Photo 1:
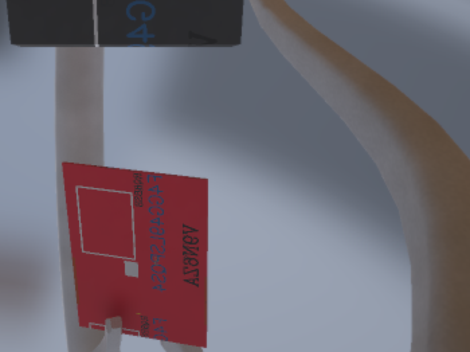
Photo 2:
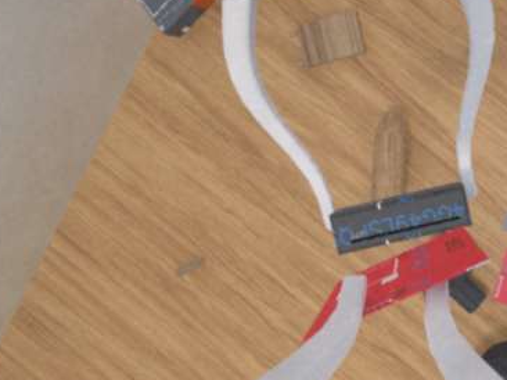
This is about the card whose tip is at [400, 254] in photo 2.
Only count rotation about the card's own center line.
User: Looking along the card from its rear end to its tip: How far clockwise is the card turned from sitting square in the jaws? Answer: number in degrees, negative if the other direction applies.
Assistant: -26
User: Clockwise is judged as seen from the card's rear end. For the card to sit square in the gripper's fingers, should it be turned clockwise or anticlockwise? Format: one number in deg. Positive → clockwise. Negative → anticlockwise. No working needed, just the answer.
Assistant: 26
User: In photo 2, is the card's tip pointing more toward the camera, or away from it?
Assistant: away
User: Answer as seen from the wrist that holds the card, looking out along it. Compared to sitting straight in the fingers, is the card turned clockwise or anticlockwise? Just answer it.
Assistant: anticlockwise
